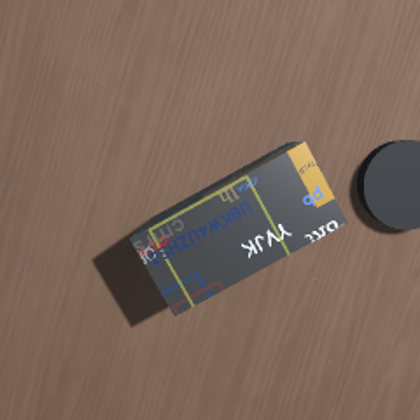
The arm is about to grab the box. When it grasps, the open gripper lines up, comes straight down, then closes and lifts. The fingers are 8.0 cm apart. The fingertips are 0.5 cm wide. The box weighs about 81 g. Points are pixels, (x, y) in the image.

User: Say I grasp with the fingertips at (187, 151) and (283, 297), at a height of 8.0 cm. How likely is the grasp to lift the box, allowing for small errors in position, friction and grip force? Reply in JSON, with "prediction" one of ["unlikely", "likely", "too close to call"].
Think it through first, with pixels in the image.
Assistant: Way in: clear.
The fingers overlap it by 1.3 cm from their tips.
Width at the pads: 4.0 cm
Once gripped, the pads press on it about 5° from head-on.
Weight: about 81 g
Center of mass: (237, 219), 0.2 cm horizontally from the middle of where it's gripped
The pads can hold that.
Answer: {"prediction": "likely"}
